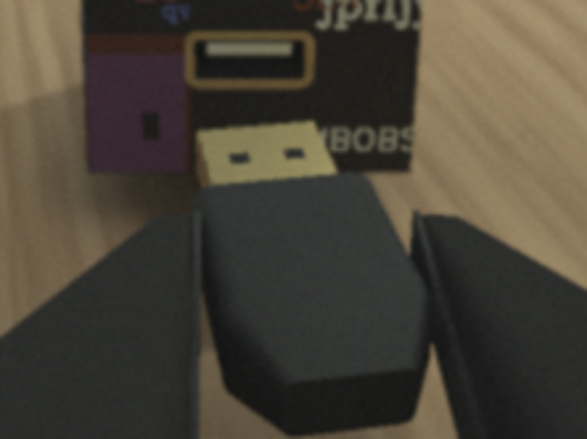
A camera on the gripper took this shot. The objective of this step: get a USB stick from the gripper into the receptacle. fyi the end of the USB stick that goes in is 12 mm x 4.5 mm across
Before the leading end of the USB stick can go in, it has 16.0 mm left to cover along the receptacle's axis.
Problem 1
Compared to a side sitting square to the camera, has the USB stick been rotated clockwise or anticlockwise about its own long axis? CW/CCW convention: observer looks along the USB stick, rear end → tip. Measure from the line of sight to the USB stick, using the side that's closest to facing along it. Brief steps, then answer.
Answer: Across its tip, its midline runs from (195, 149) to (313, 139)
Square to the camera, that would run from (199, 166) to (310, 123)
So it's rolled about 18° clockwise
Answer: Clockwise
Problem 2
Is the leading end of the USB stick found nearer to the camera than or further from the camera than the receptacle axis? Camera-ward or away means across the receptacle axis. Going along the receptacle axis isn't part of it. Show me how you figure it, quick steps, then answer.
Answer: Tip at (254, 144), receptacle at (249, 59)
Gap along the axis ≈ 16.0 mm
Pushed straight in, it lands at (249, 68)
Its miss has a component of 9.0 px further from the camera
Scale that way ≈ 7.85 px/mm
Offset = 9.0 / 7.85 = 1.1 mm
Answer: Further
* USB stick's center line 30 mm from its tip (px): (332, 354)
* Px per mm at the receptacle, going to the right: 8.8
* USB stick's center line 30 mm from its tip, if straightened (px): (271, 359)
